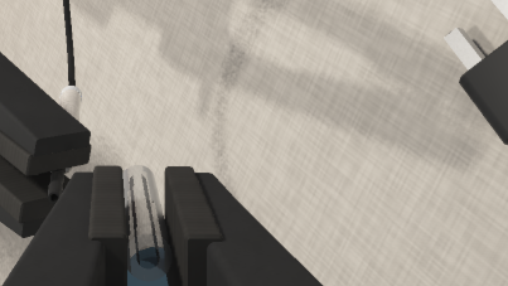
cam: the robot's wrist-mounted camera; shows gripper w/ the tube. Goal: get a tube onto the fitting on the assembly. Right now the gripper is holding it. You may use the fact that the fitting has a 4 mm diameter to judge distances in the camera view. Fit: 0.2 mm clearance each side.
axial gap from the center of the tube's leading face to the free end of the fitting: 1.3 mm
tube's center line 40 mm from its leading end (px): [146, 243]
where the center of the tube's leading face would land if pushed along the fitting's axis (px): [137, 180]
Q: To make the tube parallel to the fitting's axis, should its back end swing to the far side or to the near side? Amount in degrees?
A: far side, 3 degrees
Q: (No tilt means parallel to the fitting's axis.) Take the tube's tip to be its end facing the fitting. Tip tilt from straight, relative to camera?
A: 3° away from the camera.
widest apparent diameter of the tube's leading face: 35 px
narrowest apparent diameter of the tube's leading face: 35 px
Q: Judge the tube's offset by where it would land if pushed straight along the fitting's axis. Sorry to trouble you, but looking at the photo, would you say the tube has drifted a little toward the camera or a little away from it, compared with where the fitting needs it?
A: toward
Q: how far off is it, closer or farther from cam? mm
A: closer, 4.8 mm
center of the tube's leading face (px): [137, 182]
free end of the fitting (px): [53, 197]
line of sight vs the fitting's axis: 22 degrees
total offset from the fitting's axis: 22.4 mm
